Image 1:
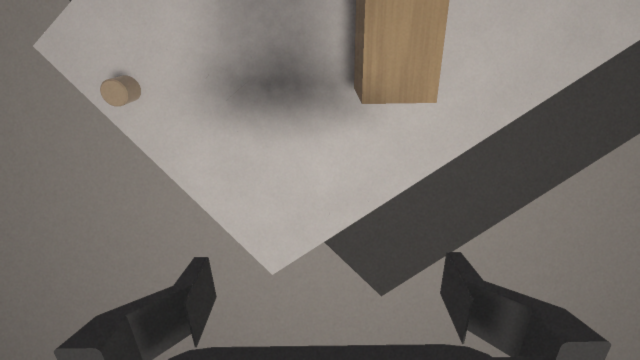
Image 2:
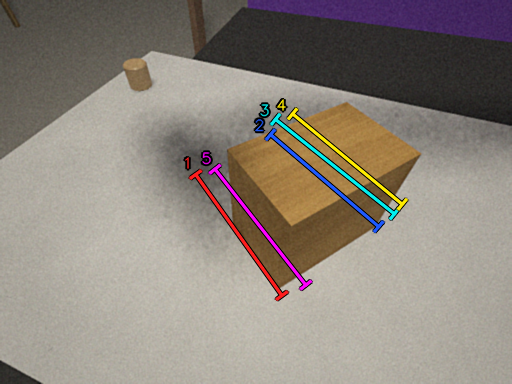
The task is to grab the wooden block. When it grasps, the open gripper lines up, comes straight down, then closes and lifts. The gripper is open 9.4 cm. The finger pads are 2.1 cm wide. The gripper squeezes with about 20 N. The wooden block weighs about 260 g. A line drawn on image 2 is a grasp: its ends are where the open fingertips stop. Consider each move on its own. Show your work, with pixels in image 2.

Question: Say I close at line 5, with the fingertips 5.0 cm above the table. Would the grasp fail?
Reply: Open fingertips: (214, 169) and (305, 285)
Way in: clear.
The fingers overlap it by 2.7 cm from their tips.
Width at the pads: 6.0 cm
Once gripped, the pads press on it head-on.
Weight: about 260 g
Center of mass: (312, 194), 4.5 cm horizontally from the middle of where it's gripped
The pads can hold that.
Answer: No

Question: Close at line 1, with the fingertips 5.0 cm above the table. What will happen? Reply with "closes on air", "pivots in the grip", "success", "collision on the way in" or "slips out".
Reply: Open fingertips: (195, 174) and (281, 295)
Way in: clear.
Between the pads: nothing. They close 0.4 cm to the side of it.
Answer: closes on air
